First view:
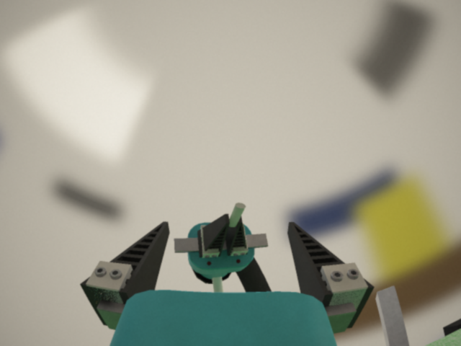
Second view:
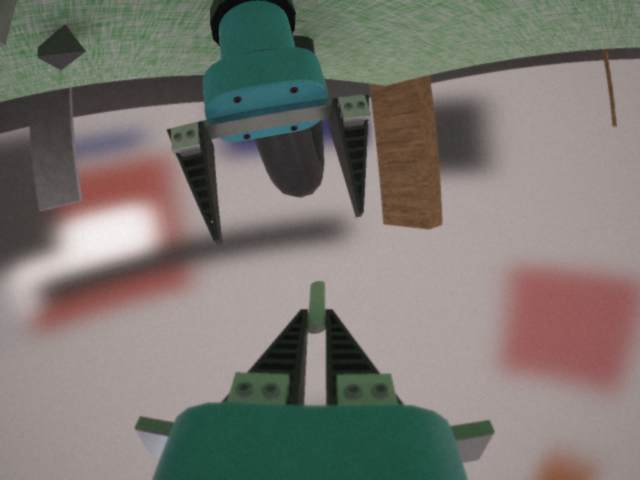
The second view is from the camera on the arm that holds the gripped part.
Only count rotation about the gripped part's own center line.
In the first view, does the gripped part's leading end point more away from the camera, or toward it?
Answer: Toward
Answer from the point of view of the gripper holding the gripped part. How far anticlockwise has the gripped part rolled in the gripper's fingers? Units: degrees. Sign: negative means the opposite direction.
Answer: 15
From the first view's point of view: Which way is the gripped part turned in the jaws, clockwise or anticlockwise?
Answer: Clockwise
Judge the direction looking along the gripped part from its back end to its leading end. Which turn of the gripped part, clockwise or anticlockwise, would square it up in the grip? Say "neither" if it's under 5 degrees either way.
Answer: Clockwise
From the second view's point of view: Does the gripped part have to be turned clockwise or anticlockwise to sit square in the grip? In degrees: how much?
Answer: Clockwise, 15 degrees
